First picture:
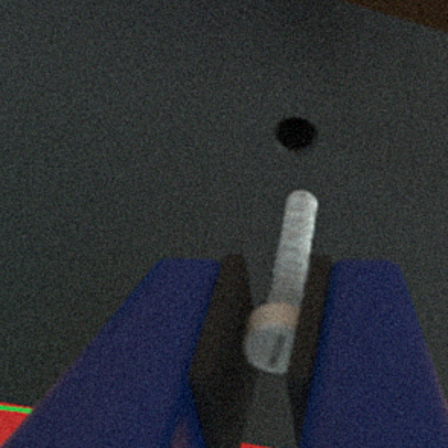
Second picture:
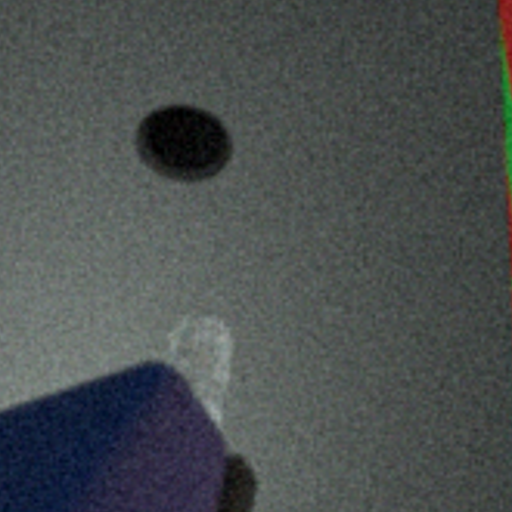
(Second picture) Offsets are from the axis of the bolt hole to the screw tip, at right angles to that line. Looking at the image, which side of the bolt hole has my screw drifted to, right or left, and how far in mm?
Right, 2 mm
